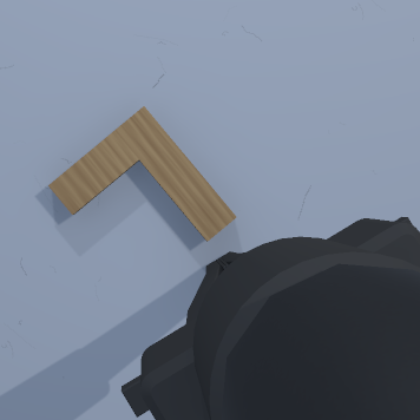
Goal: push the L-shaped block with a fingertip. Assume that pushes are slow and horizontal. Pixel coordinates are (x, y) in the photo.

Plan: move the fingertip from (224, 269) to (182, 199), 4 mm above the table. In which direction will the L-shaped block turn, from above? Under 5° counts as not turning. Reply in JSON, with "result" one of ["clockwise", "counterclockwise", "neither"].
{"result": "counterclockwise"}
